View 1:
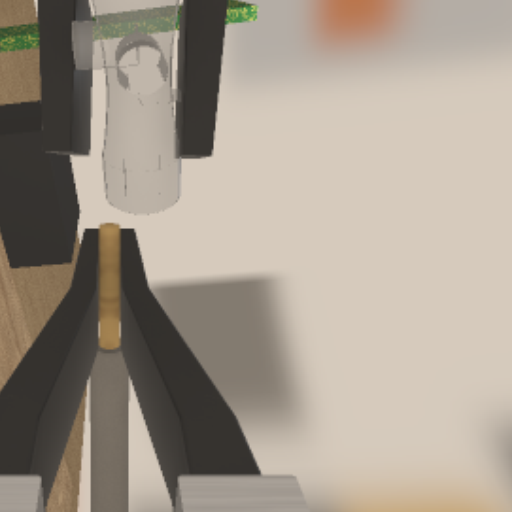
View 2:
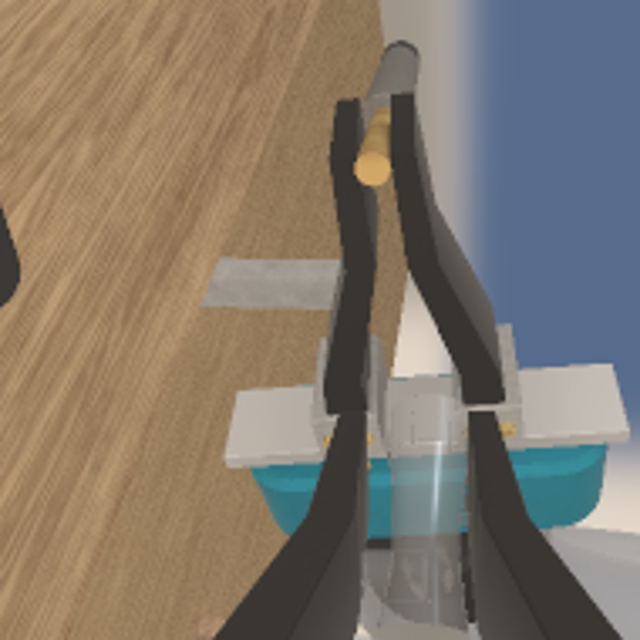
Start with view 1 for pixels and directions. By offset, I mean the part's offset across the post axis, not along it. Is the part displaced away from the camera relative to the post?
No
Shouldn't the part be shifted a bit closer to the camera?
No
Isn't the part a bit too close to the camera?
Yes
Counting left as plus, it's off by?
-8.1 mm
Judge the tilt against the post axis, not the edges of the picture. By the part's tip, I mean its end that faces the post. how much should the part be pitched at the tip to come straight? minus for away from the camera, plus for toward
+26°
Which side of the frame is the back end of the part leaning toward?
Left
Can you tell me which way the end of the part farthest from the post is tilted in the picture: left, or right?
Left
